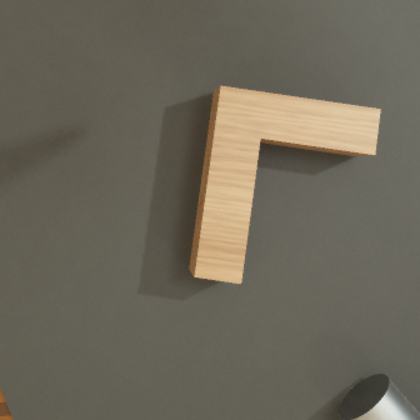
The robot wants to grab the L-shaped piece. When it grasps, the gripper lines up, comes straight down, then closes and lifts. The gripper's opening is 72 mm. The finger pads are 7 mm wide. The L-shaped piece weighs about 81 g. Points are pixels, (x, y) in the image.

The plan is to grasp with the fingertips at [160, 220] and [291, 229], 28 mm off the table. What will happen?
It's held firmly, and lifts cleanly.
